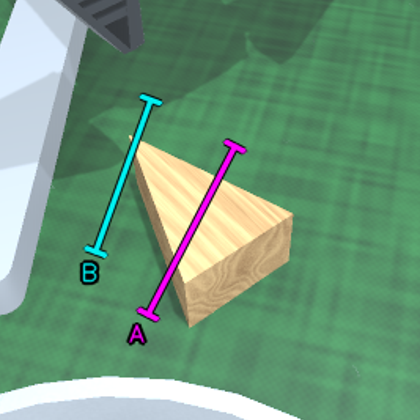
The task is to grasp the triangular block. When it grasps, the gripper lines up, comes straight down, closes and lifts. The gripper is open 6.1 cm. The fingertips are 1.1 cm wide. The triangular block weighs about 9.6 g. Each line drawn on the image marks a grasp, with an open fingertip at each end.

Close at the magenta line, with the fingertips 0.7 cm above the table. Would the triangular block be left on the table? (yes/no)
no
